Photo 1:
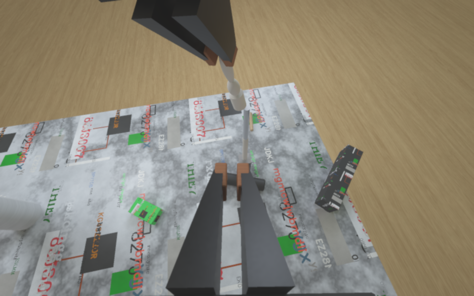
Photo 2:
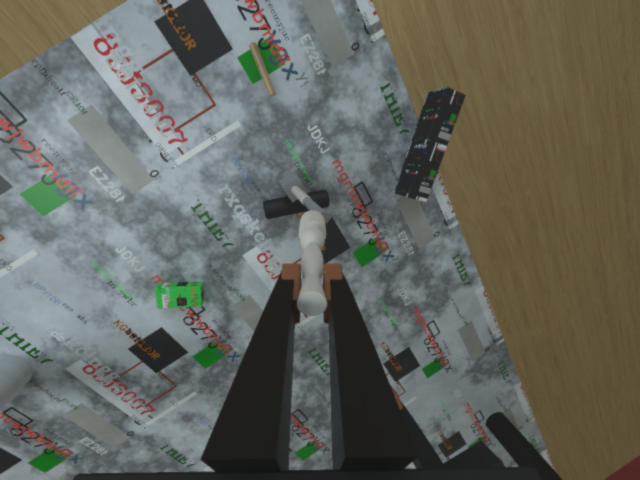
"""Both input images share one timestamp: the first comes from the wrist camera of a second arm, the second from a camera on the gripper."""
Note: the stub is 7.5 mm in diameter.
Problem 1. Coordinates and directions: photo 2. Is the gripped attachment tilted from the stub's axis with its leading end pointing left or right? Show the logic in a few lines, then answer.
Leading end at (312, 222)
50 mm back along its center line: (312, 259)
If it were straight, that would be at (333, 248)
The difference has a component of 20.7 px left
At about 2.21 px/mm, that's 20.7 / 2.21 = 9.4 mm
Its rear end leans asin(9.4 / 50) = 11° that way, so its leading end points right
So: Right
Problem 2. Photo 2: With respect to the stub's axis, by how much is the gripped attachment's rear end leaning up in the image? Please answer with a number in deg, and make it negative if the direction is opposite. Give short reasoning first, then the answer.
Leading end at (312, 222)
50 mm back along its center line: (312, 259)
If it were straight, that would be at (333, 248)
The difference has a component of 10.5 px down in the image
At about 2.12 px/mm, that's 10.5 / 2.12 = 5.0 mm
Its rear end leans asin(5.0 / 50) = 6° that way, so its leading end points up in the image
So: -6
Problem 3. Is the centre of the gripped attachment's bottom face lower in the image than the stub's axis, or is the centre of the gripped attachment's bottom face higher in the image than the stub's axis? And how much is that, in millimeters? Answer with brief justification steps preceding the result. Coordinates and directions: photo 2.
Leading end at (312, 222), stub at (323, 218)
Gap along the axis ≈ 2.6 mm
Pushed straight on, it lands at (311, 221)
Its miss has a component of 2.4 px down in the image
Scale that way ≈ 1.57 px/mm
Offset = 2.4 / 1.57 = 1.5 mm
So: 1.5 mm lower
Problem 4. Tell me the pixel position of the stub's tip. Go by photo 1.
(246, 107)
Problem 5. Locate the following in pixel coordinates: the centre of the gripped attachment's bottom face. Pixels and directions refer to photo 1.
(239, 105)
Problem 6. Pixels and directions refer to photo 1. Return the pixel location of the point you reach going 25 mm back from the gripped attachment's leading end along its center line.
(234, 89)
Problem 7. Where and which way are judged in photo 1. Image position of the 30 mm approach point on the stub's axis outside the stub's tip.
(247, 87)
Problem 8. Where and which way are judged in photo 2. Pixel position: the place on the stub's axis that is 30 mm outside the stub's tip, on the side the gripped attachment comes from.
(336, 230)
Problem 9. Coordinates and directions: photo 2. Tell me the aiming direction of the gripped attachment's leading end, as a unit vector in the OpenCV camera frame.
[-0.02, -0.40, 0.92]
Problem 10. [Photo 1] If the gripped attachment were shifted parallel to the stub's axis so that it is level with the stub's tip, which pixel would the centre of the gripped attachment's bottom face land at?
(239, 107)
